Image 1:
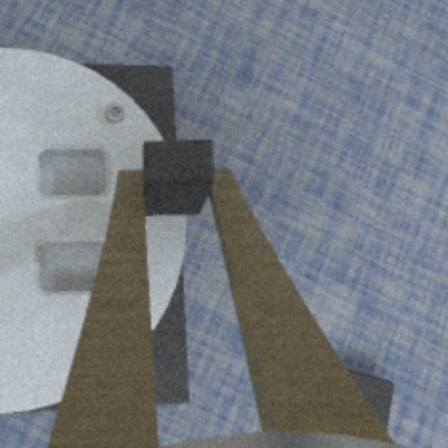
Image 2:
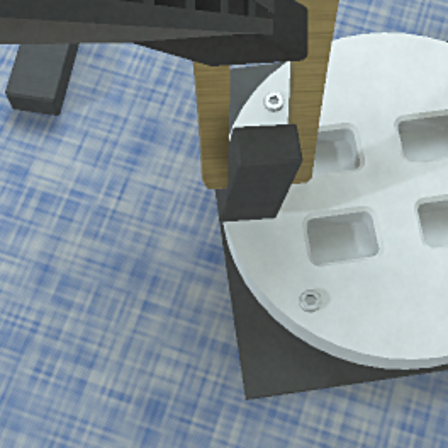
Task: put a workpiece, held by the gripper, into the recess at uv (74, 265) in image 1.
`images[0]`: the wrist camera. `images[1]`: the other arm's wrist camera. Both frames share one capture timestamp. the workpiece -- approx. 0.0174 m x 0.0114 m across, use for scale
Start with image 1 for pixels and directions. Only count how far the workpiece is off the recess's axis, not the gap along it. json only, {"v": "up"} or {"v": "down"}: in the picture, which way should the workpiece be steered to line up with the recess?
{"v": "down"}
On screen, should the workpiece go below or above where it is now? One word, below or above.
below
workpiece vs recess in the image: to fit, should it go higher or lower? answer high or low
low
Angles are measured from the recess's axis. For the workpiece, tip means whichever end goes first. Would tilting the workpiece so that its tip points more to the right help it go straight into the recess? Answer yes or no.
no
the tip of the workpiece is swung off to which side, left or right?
right
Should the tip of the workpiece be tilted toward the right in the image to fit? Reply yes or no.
no
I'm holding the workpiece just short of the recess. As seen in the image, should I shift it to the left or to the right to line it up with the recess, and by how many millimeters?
To the left, 28 mm
